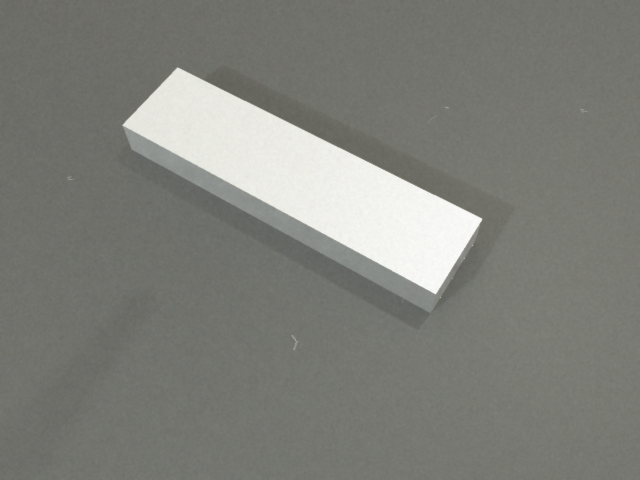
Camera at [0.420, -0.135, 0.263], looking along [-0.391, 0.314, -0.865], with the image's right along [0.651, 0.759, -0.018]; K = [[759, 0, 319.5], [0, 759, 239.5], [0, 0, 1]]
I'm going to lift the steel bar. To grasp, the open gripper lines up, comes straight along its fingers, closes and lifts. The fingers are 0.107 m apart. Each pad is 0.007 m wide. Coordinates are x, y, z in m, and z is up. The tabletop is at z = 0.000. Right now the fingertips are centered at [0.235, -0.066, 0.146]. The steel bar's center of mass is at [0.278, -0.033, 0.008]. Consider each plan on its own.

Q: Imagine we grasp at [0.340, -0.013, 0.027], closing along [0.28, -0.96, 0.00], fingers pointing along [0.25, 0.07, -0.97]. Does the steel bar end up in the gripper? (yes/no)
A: no

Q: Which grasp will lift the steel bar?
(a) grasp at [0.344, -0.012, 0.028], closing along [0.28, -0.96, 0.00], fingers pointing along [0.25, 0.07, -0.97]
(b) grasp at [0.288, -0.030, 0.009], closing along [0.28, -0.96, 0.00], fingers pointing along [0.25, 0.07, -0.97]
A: (b)

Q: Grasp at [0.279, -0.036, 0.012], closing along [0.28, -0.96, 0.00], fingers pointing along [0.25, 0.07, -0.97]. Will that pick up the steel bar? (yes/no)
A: yes

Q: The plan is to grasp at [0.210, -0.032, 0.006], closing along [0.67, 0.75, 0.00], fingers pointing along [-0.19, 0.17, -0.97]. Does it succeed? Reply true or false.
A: false

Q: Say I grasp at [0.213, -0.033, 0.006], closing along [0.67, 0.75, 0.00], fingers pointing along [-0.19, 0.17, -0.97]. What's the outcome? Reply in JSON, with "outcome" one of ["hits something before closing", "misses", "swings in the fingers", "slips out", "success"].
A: {"outcome": "slips out"}

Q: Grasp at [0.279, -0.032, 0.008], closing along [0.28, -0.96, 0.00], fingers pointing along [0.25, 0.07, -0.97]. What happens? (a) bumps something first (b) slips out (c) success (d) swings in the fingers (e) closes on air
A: c

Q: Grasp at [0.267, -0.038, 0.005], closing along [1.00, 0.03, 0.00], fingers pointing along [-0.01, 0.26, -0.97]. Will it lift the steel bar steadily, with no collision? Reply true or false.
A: false

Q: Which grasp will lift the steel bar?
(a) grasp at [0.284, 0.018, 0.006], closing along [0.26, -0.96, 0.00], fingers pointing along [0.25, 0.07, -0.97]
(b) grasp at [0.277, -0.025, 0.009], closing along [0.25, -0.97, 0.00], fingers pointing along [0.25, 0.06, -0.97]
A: (b)
